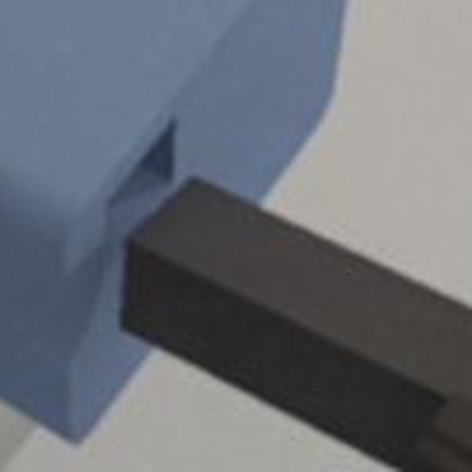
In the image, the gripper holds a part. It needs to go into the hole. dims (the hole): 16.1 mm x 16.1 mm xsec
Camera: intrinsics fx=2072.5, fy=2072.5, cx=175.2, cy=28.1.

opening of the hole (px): (140, 193)
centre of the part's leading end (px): (155, 251)
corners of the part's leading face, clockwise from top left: (124, 237), (192, 174), (184, 264), (117, 328)
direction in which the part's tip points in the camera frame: [-0.83, -0.36, 0.42]
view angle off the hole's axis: 73.2°
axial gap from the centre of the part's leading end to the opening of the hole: 6 mm
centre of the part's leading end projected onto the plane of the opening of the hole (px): (116, 228)
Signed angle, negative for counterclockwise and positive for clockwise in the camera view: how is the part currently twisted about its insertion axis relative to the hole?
16.3°
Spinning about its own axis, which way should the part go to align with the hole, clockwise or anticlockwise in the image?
It should go anticlockwise.
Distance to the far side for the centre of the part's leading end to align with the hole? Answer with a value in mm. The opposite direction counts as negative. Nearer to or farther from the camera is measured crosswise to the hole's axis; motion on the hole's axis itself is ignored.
+1
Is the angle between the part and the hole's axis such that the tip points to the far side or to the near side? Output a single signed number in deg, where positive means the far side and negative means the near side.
+6.8
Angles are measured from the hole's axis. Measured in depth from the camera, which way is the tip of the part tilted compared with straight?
Away from the camera
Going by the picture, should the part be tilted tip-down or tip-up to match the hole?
tip-up
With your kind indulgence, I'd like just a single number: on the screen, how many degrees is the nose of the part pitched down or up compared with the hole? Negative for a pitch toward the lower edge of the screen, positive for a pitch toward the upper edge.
-3.4°
